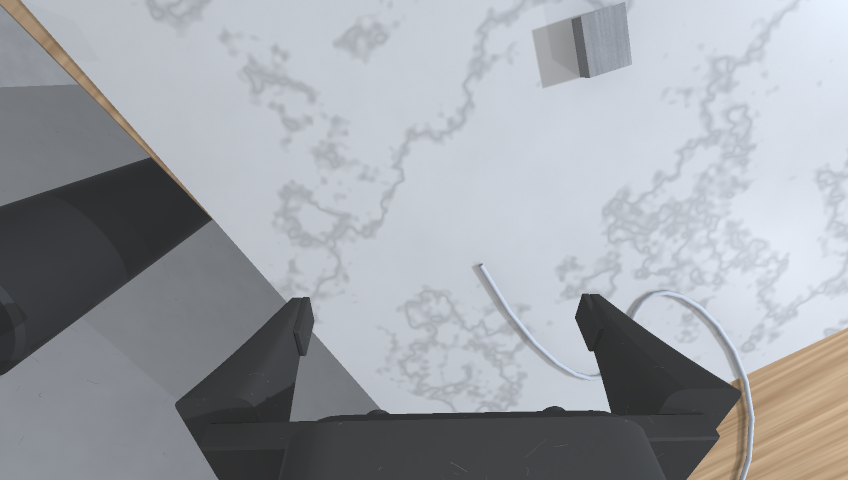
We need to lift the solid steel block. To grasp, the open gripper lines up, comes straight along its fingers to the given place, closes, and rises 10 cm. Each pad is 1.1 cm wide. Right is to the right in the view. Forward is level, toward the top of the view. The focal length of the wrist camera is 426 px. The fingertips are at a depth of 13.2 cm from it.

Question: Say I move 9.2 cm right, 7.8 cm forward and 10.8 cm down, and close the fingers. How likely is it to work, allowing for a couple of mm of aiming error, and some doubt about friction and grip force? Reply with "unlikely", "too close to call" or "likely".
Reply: likely

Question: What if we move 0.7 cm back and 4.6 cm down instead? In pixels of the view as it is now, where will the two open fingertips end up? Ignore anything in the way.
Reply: [338, 266] and [535, 264]

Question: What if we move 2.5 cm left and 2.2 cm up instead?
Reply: [197, 353] and [513, 348]

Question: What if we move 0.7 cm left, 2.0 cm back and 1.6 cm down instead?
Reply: [307, 335] and [534, 332]

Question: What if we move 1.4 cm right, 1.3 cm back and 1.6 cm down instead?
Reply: [365, 315] and [595, 312]

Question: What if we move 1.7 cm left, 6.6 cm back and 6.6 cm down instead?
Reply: [319, 356] and [481, 353]

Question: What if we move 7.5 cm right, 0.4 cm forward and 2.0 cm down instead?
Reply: [537, 265] and [767, 263]

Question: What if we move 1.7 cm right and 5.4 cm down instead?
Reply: [381, 242] and [572, 240]
